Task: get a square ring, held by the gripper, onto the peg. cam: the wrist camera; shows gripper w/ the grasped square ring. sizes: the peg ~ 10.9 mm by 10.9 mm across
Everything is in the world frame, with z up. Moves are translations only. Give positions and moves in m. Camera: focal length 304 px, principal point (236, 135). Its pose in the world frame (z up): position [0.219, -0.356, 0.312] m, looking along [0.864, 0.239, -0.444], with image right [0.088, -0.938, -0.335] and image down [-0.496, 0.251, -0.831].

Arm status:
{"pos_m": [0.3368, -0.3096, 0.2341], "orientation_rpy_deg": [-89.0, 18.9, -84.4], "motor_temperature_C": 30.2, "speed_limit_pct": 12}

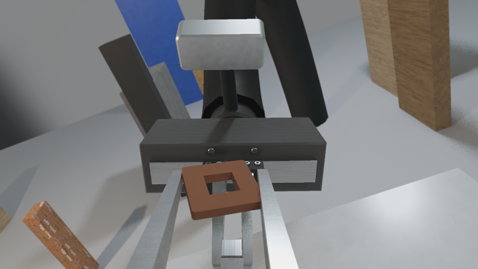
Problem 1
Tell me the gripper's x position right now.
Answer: 0.3368 m
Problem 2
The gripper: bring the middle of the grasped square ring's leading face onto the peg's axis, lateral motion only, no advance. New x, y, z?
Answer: [0.3310, -0.3143, 0.2326]
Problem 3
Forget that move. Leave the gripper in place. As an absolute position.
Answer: [0.3368, -0.3096, 0.2341]
